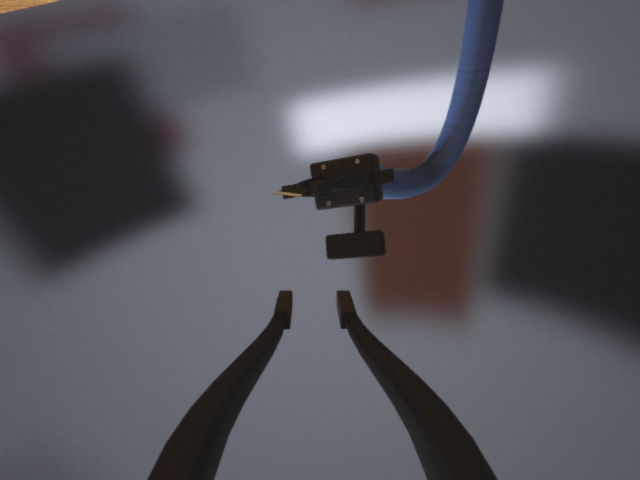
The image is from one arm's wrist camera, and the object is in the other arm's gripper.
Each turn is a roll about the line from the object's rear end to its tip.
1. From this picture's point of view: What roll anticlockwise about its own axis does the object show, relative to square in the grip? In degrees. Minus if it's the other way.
-15.7
